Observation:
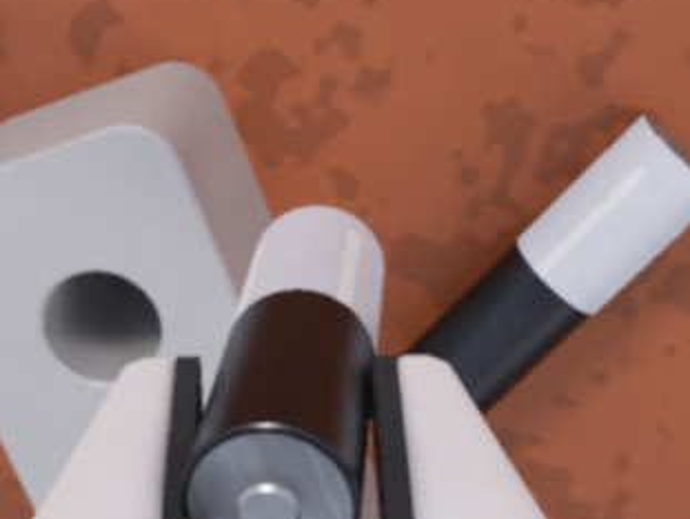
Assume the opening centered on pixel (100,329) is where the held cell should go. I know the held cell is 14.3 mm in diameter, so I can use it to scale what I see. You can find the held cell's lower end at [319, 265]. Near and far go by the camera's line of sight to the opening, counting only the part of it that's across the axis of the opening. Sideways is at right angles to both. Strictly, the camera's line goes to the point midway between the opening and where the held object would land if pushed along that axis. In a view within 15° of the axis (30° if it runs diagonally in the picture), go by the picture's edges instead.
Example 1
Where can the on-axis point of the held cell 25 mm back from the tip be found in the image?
[298, 365]
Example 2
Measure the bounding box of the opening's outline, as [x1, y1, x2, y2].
[41, 272, 160, 383]
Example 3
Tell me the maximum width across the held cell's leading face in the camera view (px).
129
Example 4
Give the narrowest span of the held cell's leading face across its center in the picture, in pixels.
118
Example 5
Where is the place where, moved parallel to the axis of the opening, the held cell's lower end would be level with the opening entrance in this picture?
[327, 230]
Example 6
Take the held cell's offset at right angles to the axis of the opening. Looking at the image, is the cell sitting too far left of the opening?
No
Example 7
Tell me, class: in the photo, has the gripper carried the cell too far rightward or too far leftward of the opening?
It has carried it too far rightward.
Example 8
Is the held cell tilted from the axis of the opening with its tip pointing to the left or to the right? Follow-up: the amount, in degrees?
0.7° left
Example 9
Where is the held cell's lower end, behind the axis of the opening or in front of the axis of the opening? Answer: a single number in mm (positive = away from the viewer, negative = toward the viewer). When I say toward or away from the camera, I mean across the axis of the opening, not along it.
-24
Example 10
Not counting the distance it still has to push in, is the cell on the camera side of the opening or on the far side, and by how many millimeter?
On the camera side, 24 mm.
